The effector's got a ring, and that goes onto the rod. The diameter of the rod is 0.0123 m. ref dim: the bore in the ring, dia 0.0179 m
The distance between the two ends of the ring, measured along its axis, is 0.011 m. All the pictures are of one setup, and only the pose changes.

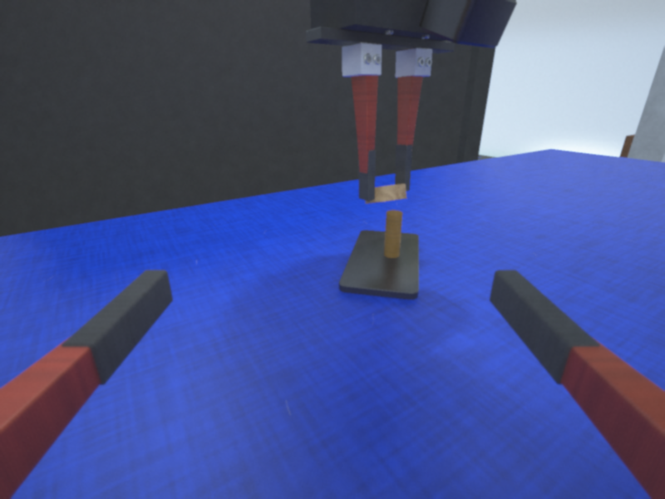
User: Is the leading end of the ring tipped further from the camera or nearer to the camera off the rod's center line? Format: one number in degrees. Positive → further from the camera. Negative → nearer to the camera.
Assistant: -16
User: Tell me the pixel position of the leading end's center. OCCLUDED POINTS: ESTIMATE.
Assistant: (385,201)
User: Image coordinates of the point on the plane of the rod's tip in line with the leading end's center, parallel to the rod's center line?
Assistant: (385,209)
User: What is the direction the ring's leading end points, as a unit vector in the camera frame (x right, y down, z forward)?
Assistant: [0.13, 0.98, 0.13]

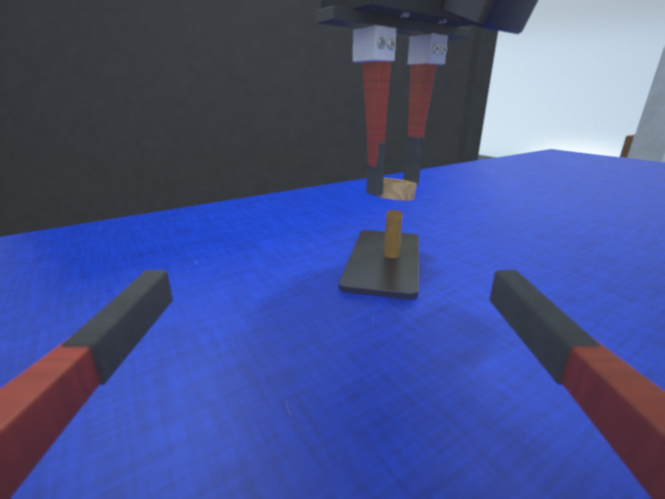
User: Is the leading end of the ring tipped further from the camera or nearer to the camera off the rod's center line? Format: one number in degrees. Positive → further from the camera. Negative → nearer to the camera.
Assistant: -7
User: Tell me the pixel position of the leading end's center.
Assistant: (392,196)
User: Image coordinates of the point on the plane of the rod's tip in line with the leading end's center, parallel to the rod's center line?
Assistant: (391,213)
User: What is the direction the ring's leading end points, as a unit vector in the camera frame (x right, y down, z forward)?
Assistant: [-0.11, 0.94, 0.32]

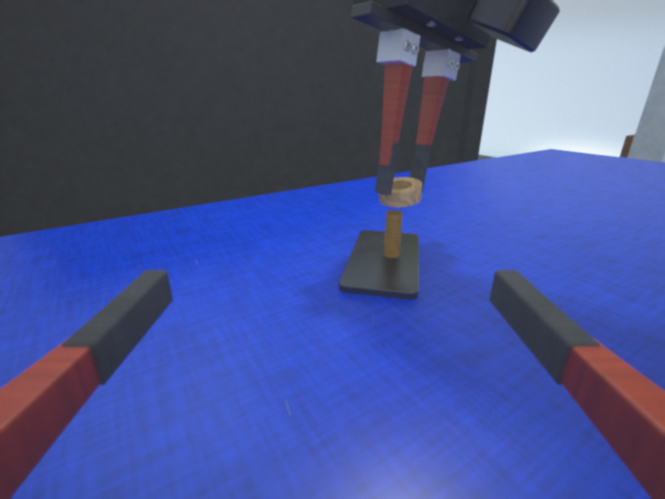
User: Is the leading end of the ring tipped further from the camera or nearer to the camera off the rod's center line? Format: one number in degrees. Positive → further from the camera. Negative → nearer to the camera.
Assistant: 8
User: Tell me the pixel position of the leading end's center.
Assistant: (400,198)
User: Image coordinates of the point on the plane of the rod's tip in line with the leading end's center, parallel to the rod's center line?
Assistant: (399,211)
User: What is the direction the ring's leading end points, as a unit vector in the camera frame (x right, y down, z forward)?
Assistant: [0.13, 0.85, 0.51]

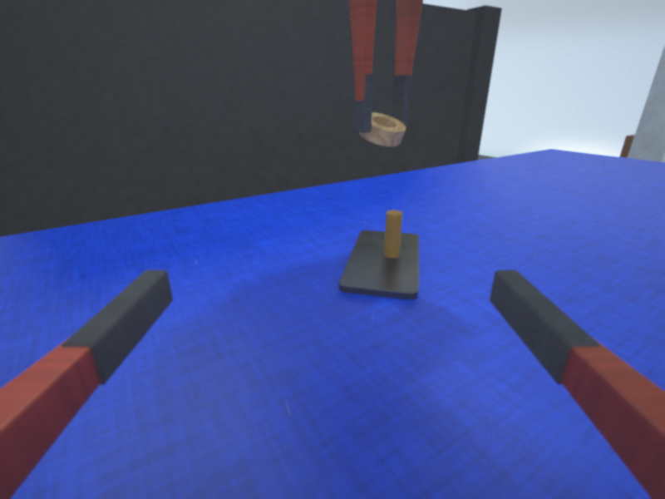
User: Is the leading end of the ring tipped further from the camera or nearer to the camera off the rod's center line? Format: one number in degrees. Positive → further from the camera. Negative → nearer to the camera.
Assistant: 14
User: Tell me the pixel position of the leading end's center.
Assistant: (379,136)
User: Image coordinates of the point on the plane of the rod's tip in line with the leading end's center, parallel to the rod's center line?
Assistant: (376,207)
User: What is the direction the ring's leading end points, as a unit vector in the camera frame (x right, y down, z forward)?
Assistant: [-0.22, 0.74, 0.63]

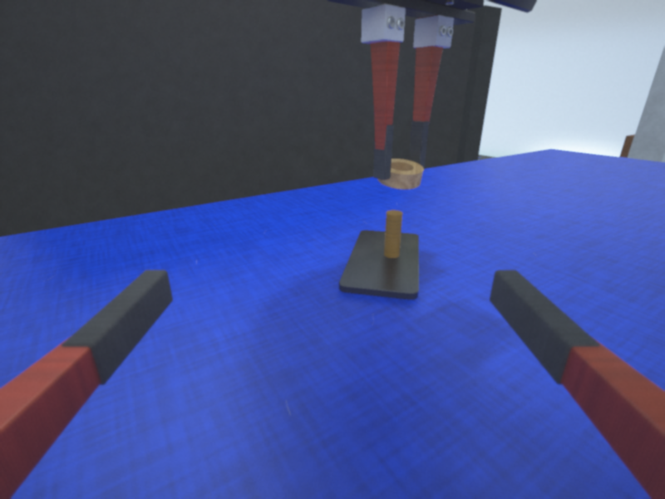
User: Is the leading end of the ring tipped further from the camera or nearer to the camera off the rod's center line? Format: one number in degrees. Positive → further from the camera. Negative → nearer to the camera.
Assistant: 9
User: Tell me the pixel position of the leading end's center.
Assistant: (398,180)
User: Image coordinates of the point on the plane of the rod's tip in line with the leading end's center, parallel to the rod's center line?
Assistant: (396,211)
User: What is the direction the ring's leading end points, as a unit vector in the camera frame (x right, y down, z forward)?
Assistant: [-0.06, 0.83, 0.55]

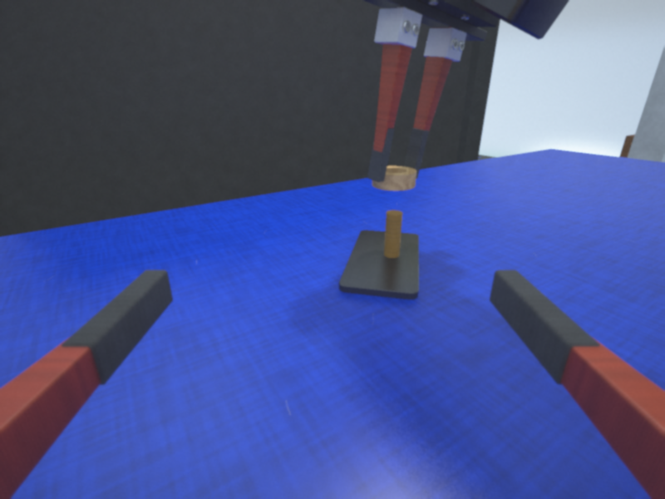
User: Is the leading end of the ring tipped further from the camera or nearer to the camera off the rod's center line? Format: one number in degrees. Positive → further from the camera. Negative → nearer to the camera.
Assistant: 0
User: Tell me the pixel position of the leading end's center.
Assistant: (393,185)
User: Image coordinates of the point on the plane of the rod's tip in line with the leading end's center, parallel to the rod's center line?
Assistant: (391,211)
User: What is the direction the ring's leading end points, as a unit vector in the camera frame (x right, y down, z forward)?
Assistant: [0.01, 0.91, 0.42]

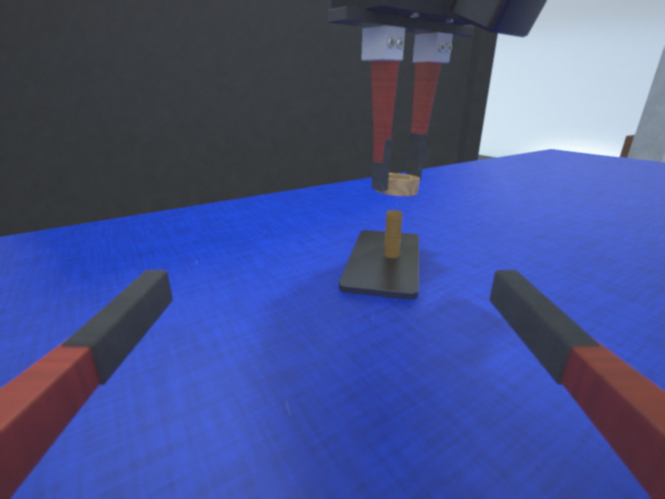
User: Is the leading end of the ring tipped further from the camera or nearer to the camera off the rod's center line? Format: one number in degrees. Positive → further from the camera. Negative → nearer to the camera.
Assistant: -3
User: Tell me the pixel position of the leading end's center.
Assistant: (396,191)
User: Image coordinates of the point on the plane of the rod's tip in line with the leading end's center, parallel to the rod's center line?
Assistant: (395,210)
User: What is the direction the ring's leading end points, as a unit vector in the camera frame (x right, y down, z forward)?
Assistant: [-0.05, 0.93, 0.37]

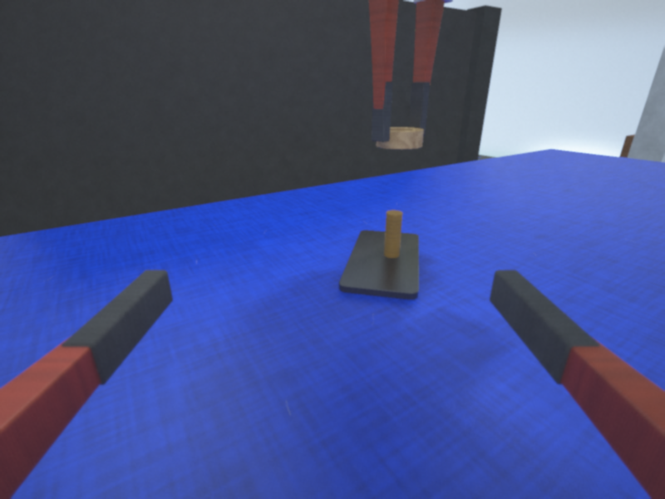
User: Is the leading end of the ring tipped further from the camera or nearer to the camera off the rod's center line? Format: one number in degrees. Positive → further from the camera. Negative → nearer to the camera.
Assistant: 0
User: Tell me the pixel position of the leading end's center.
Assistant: (398,146)
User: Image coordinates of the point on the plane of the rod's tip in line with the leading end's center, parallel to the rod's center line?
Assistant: (394,212)
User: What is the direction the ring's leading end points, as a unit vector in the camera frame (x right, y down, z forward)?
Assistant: [0.01, 0.91, 0.41]
